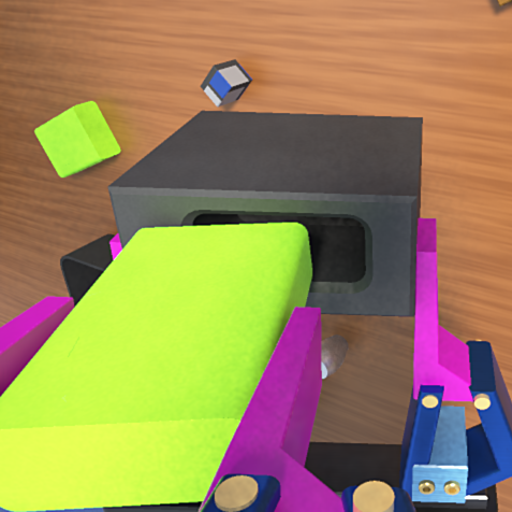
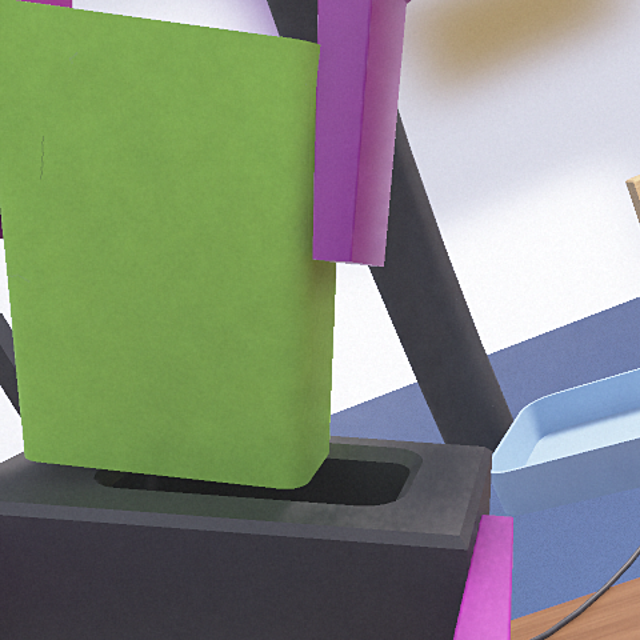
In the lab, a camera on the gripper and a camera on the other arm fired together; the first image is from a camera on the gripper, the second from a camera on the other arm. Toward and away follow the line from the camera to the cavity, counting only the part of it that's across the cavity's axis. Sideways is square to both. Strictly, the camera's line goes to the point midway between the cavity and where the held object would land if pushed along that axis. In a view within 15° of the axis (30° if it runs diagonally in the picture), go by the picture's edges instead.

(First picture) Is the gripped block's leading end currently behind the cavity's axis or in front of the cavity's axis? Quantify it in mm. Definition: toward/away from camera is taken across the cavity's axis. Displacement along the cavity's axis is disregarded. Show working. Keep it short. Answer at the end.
The first picture: leading end at [225, 256], cavity at [278, 253]
The second picture: leading end at [186, 452], cavity at [268, 465]
Let g be the gap along the axis, d the offset away from the first picture's camera, and s the offset to the right in the first picture
s ≈ -10.7 mm
In the first picture it looks 5.7 mm out along the axis: 0.57 g + 0.82 d + 0.05 s = 5.7
In the second picture it looks 3.0 mm out along the axis: 0.92 g - 0.24 d - 0.3 s = 3.0
Solving: g = 1.5 mm, d = 6.6 mm
So: behind, 6.6 mm

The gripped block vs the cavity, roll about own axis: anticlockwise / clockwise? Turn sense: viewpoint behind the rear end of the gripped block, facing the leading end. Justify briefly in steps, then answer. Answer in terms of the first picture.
Across its leading end, its midline runs from [140, 259] to [310, 253]
Matched to the cavity, that would run from [139, 256] to [310, 256]
So it's rolled about 3° anticlockwise
So: anticlockwise

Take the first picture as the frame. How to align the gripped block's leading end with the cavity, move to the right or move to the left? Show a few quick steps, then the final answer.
Leading end at [225, 256], cavity at [278, 253]
Gap along the axis ≈ 1.4 mm
Pushed straight in, it lands at [227, 253]
Its miss has a component of 44.3 px to the left
Scale that way ≈ 4.16 px/mm
Offset = 44.3 / 4.16 = 10.6 mm
So: right

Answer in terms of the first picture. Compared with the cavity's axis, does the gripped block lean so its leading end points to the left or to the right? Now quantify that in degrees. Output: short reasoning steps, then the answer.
Leading end at [225, 256]
50 mm back along its center line: [144, 416]
If it were straight, that would be at [125, 416]
The difference has a component of 17.2 px to the right
At about 6.27 px/mm, that's 17.2 / 6.27 = 2.7 mm
Its rear end leans asin(2.7 / 50) = 3° that way, so its leading end points to the left
So: left, 3 degrees

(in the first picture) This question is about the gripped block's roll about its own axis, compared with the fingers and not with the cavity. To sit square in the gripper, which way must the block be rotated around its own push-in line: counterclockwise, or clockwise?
It must be rotated clockwise, by 3 degrees.

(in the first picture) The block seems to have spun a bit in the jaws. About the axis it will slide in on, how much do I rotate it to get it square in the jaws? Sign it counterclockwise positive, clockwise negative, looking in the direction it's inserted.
-3°
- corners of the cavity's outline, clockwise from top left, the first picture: [186, 216], [363, 222], [365, 287], [197, 282]
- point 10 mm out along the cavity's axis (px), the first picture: [267, 275]
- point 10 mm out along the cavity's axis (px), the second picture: [265, 405]
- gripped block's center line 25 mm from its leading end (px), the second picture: [183, 293]
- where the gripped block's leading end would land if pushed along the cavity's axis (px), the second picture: [187, 461]

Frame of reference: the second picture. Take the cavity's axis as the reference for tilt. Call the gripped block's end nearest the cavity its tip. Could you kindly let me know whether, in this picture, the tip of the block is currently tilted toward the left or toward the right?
The tip is tilted toward the left.

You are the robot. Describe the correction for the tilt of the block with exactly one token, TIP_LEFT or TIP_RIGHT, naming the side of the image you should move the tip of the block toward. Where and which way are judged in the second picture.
TIP_RIGHT
